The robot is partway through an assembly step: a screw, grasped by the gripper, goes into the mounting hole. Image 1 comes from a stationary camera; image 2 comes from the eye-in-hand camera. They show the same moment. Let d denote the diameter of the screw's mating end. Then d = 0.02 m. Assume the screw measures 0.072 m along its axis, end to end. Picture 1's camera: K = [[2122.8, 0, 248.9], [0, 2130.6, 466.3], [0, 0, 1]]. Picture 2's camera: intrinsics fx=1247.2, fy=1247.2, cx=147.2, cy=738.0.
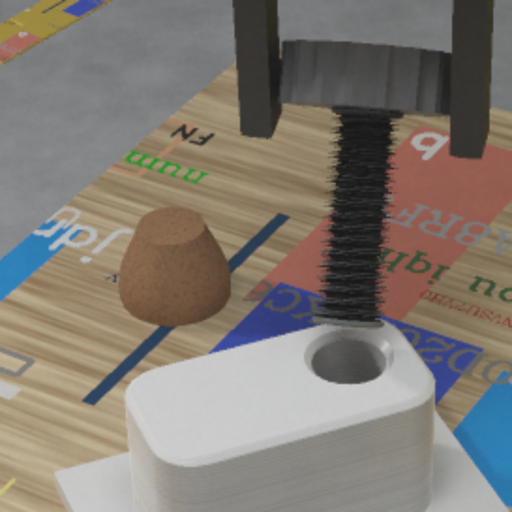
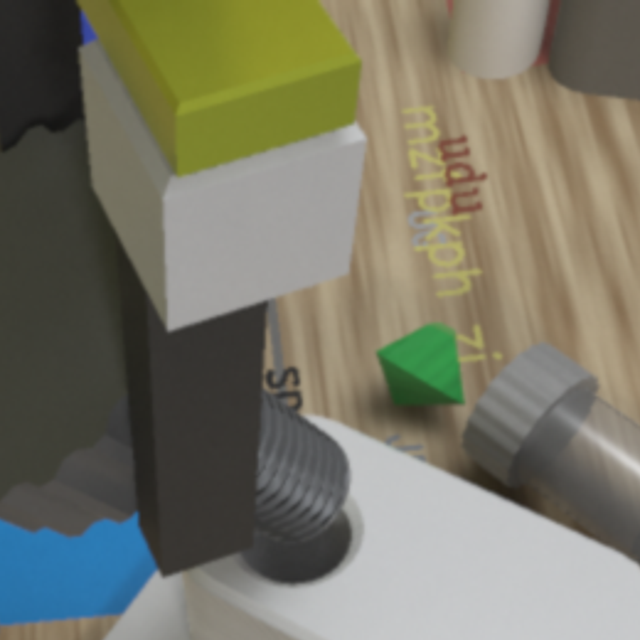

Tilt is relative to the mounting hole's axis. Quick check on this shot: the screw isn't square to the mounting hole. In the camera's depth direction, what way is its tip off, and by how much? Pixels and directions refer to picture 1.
Toward the camera, 33°
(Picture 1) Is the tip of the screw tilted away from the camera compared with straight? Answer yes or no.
no
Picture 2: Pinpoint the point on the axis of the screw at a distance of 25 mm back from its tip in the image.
[220, 438]
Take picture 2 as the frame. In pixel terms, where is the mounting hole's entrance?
[294, 528]
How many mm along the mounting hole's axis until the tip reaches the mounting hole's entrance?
11.5 mm
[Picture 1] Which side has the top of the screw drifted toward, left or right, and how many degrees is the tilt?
Right, 5°
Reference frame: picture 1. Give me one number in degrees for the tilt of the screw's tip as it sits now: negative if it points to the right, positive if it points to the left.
+5°
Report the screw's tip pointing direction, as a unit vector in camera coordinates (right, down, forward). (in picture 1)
[-0.08, 0.99, 0.14]
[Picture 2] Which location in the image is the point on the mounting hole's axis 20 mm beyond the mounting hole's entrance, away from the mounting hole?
[295, 458]
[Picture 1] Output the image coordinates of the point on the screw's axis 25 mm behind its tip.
[356, 229]
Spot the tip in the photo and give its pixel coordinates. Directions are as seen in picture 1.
[348, 324]
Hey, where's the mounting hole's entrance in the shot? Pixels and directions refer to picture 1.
[349, 356]
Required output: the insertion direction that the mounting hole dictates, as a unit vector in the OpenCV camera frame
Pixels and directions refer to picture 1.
[0.03, 0.76, 0.65]
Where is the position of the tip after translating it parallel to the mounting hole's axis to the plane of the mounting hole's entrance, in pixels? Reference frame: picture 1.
[348, 358]
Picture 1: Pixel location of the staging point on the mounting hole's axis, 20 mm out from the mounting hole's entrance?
[348, 295]
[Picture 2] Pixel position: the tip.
[300, 487]
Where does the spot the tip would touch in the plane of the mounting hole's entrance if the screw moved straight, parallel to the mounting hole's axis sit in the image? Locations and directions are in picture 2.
[299, 526]
